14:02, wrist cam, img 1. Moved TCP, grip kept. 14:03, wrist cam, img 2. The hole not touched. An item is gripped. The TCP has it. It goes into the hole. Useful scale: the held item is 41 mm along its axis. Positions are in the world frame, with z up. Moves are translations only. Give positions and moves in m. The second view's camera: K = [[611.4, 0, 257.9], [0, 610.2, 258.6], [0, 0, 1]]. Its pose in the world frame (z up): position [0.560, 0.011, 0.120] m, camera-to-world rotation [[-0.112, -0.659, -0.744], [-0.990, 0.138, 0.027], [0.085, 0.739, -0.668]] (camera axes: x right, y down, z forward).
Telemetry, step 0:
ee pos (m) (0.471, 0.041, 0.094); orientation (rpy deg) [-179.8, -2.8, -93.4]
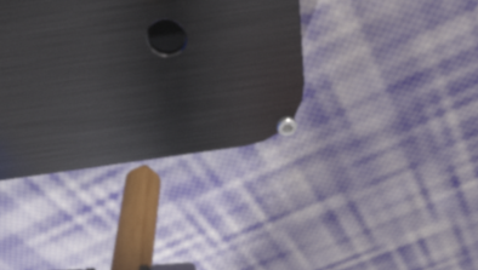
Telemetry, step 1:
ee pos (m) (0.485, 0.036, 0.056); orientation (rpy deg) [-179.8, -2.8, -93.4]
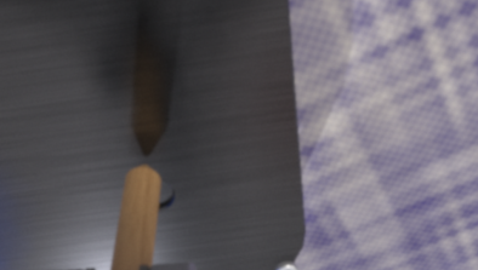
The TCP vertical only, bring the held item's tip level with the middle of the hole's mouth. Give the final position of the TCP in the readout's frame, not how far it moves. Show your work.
Now at (0.485, 0.036, 0.056)
Move by (0.000, 0.000, -0.001)
x: 0.485 + 0.000 = 0.485
y: 0.036 + 0.000 = 0.036
z: 0.056 - 0.001 = 0.055
Answer: (0.485, 0.036, 0.055)
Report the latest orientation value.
[-179.8, -2.8, -93.4]
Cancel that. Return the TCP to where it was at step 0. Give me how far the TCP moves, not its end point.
(-0.014, 0.005, 0.038)
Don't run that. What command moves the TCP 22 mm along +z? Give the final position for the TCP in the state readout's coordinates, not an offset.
(0.485, 0.036, 0.078)
